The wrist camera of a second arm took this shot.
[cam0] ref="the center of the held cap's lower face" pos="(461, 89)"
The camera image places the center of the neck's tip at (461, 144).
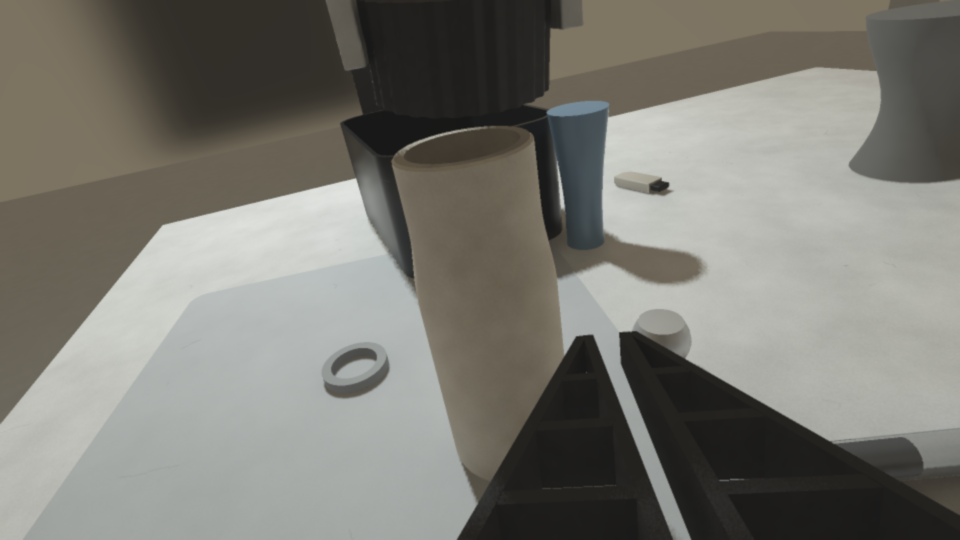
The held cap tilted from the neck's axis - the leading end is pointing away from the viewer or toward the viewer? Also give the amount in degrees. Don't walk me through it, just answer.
Away, 7°
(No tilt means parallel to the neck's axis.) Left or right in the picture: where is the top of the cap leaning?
Right
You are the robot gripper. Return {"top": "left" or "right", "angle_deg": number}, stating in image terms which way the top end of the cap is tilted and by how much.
{"top": "right", "angle_deg": 5}
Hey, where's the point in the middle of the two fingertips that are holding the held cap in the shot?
(460, 45)
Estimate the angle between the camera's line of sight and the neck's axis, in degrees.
76°
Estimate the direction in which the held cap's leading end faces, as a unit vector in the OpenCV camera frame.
[0.07, 0.81, 0.58]
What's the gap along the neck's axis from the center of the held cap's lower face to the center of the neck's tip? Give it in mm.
13.5 mm
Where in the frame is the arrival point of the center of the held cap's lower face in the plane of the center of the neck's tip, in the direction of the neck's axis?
(470, 142)
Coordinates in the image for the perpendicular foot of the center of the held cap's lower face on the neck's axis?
(452, 91)
